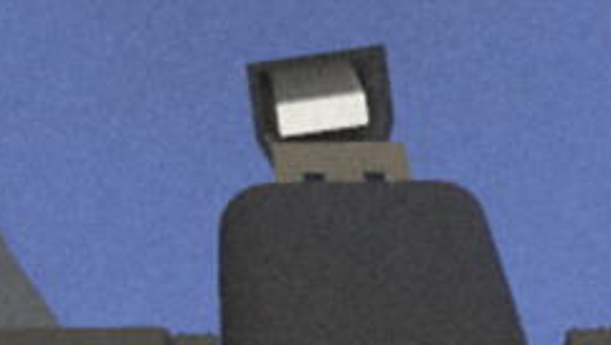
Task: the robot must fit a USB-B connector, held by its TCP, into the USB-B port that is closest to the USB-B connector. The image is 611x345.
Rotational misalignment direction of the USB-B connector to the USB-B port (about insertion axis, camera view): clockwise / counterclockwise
clockwise

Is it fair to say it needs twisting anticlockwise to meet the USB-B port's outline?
Yes

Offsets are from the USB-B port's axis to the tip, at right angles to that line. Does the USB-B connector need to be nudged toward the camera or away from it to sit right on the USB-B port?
Away from it

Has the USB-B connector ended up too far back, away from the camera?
No

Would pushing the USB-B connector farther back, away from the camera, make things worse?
No

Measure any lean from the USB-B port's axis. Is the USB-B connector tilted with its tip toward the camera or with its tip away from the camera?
It's tilted 5.6° with its tip toward the camera.

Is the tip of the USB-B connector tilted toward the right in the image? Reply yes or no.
yes

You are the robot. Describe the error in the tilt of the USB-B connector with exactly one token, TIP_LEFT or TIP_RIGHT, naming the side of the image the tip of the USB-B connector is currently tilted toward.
TIP_RIGHT

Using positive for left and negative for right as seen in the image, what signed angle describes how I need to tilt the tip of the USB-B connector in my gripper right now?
3.9°

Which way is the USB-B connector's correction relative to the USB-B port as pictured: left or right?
Right

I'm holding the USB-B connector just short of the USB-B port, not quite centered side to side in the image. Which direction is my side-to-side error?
Leftward.

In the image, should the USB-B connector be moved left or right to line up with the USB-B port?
Right
